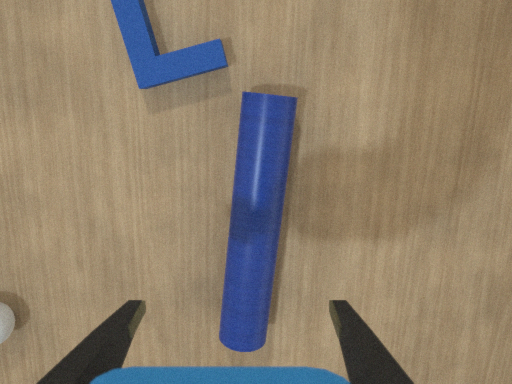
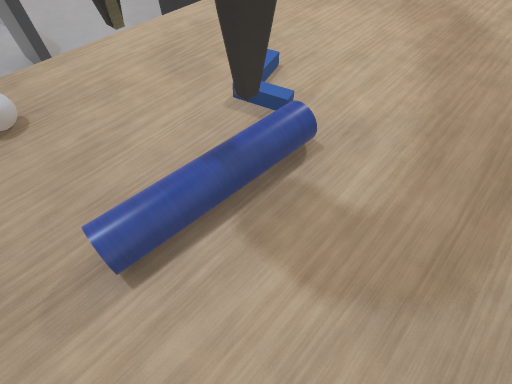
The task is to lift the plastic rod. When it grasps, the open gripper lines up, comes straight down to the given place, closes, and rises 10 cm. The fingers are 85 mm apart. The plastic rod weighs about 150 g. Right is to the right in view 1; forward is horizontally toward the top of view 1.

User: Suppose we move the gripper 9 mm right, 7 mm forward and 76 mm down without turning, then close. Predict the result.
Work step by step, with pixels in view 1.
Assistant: Open fingertips: (191, 233) and (322, 233)
Their height above the table: 29 mm
Way in: clear.
The fingers overlap it by 6 mm from their tips.
They meet a corner or a slope.
That's too steep for friction to hold.
Answer: It slips out of the fingers as they lift.

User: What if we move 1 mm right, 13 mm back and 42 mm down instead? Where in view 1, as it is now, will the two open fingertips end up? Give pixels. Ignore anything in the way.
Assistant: (169, 286) and (316, 286)

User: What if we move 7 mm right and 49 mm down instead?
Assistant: (181, 260) and (325, 260)

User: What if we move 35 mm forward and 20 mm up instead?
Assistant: (125, 253) and (342, 252)

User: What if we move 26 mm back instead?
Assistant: (149, 353) and (326, 353)
